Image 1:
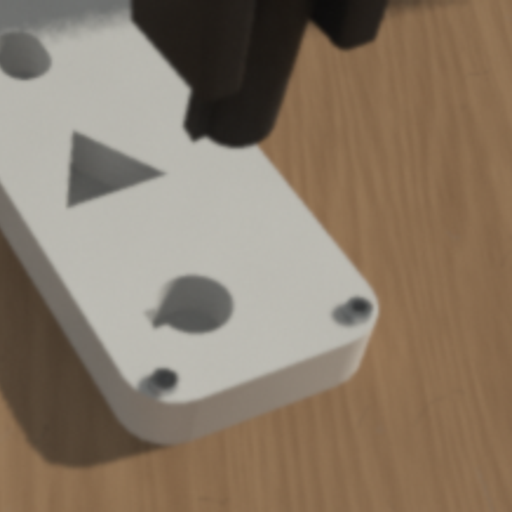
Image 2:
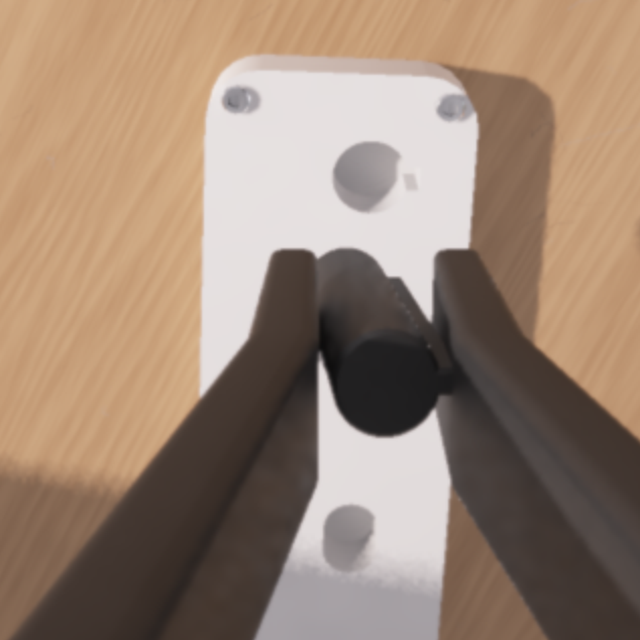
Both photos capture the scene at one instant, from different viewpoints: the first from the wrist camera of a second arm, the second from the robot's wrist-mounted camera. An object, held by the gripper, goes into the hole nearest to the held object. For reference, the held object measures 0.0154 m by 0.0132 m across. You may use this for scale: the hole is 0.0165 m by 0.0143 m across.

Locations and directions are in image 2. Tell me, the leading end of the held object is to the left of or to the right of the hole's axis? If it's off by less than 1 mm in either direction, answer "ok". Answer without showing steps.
left
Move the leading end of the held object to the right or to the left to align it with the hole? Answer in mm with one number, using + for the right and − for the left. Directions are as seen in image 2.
6.5
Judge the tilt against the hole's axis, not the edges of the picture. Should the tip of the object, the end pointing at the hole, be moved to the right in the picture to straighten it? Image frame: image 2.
Yes
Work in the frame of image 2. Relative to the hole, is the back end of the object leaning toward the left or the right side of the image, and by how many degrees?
Toward the right side, 6 degrees
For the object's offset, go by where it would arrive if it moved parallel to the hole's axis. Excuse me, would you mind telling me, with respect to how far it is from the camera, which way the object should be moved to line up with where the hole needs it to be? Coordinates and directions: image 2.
Nearer the camera
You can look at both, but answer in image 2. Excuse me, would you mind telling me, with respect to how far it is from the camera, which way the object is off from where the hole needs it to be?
Too far from the camera
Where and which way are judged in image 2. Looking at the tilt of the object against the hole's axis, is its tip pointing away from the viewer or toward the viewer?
away
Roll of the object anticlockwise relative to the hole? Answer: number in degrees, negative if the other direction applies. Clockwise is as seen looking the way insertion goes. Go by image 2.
2
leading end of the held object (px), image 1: [234, 116]
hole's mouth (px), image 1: [194, 304]
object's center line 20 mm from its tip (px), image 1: [261, 19]
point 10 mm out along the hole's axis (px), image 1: [201, 262]
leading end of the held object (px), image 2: [345, 287]
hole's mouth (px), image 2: [370, 177]
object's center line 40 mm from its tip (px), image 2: [383, 375]
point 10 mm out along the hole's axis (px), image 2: [373, 197]
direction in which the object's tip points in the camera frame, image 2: [-0.08, -0.04, 1.00]
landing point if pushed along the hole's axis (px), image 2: [339, 207]
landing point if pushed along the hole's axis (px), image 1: [205, 271]
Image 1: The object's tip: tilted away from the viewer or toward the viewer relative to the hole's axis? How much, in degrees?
away, 11°
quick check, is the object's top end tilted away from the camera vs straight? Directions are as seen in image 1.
no
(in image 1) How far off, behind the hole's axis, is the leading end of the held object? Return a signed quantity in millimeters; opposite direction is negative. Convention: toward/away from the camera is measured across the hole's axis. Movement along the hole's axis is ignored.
8.2
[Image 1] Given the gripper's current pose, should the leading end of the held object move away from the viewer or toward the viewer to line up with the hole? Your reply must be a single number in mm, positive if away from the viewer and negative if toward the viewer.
-8.2
